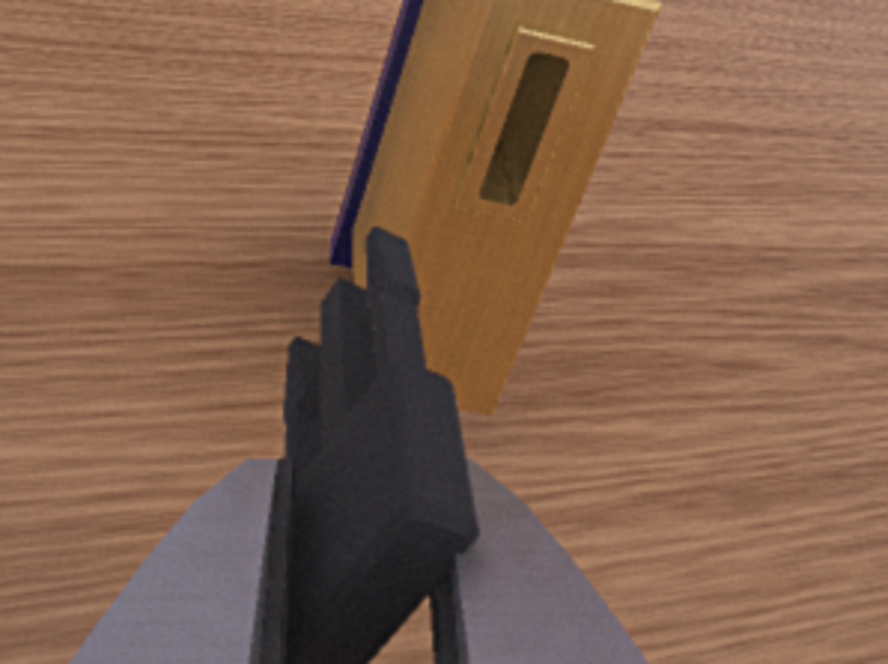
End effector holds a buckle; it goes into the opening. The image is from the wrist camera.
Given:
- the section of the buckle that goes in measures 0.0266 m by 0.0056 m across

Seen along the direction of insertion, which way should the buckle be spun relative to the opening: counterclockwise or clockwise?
It should be spun counterclockwise.
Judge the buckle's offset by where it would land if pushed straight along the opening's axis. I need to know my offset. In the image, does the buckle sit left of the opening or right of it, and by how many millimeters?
Left of it, 29 mm
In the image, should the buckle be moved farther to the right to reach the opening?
Yes
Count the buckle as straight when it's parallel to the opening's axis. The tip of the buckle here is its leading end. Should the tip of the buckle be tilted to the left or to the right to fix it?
The tip should be tilted to the right.
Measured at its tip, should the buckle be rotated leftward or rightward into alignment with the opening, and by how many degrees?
Rightward, 2°
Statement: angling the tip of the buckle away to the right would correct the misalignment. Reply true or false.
true
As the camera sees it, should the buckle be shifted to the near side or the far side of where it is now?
the near side
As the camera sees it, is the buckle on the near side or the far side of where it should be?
the far side
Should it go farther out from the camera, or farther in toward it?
Farther in toward the camera, 7 mm.
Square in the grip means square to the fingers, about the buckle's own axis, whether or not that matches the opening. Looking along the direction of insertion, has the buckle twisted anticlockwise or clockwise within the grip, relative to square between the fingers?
clockwise
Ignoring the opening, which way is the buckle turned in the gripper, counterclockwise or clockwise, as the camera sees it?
It's turned clockwise in the gripper.
